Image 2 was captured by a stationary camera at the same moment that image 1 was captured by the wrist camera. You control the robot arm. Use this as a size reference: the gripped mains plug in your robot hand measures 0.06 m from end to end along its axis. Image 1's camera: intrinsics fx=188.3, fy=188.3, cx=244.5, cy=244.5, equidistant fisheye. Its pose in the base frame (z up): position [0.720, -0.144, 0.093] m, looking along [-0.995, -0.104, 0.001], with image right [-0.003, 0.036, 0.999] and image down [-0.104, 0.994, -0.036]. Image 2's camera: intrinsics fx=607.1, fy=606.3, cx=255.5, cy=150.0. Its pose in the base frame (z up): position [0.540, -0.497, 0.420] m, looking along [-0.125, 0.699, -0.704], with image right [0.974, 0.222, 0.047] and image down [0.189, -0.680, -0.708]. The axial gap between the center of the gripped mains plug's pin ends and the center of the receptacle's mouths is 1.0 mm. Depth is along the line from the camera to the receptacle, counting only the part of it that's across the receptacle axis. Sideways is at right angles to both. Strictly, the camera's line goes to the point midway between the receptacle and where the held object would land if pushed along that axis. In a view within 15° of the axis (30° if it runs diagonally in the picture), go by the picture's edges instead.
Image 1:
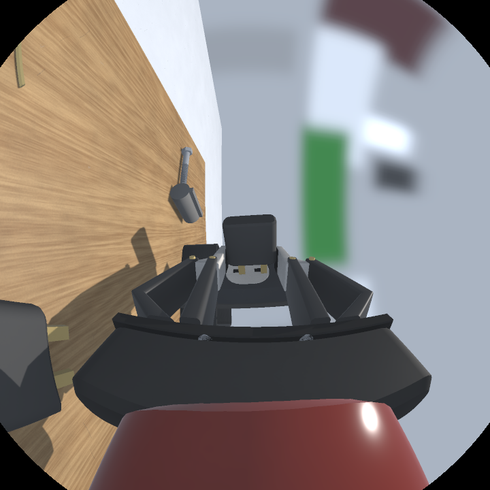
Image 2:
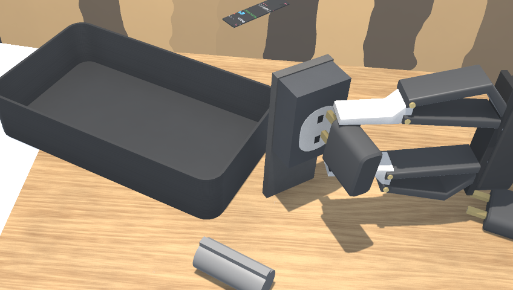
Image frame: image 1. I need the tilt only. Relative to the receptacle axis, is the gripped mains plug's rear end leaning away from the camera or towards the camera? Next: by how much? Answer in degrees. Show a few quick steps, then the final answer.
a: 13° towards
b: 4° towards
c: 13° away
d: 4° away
If it were straight, the gripped mains plug would be seen about 44° from end-on
It's seen about 48° from end-on
Its rear end leans 48 - 44 = 4° away from the camera, so its tip points towards the camera
Final answer: d

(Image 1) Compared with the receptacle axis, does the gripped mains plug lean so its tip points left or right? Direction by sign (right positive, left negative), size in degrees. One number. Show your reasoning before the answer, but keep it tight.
Tip at [253, 272]
50 mm back along its center line: [249, 229]
If it were straight, that would be at [253, 231]
The difference has a component of 3.1 px left
At about 1.17 px/mm, that's 3.1 / 1.17 = 2.6 mm
Its rear end leans asin(2.6 / 50) = 3° that way, so its tip points right
Final answer: 3

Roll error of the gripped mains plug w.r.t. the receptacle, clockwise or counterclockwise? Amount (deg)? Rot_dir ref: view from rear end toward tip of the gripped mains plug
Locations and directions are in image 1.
Clockwise, 3°

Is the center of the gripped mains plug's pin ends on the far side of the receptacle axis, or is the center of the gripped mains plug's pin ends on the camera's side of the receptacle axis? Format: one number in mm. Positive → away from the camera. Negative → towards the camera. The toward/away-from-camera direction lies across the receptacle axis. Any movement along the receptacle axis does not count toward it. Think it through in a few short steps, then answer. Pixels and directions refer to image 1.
Image 1: tip at [253, 272], receptacle at [247, 270]
Image 2: tip at [325, 123], receptacle at [318, 129]
Let g be the gap along the axis, d the offset away from image 1's camera, and s the offset to the right in image 1
s ≈ 5.8 mm
In image 1 it looks -2.7 mm out along the axis: 0.7 g + 0.71 d - 0.02 s = -2.7
In image 2 it looks -0.1 mm out along the axis: 0.83 g - 0.34 d - 0.44 s = -0.1
Solving: g = 1.0 mm, d = -4.7 mm
Final answer: -4.7
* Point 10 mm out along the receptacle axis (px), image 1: [247, 263]
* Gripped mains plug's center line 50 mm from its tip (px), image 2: [359, 167]
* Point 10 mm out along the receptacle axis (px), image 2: [326, 137]
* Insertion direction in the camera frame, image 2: [-0.51, -0.62, 0.59]
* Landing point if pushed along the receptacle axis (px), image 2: [324, 122]
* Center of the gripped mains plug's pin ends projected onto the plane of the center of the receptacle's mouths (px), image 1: [253, 273]

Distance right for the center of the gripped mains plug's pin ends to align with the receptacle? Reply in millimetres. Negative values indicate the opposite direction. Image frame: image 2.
-7.2

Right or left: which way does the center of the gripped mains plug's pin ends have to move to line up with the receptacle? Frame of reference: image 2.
Left
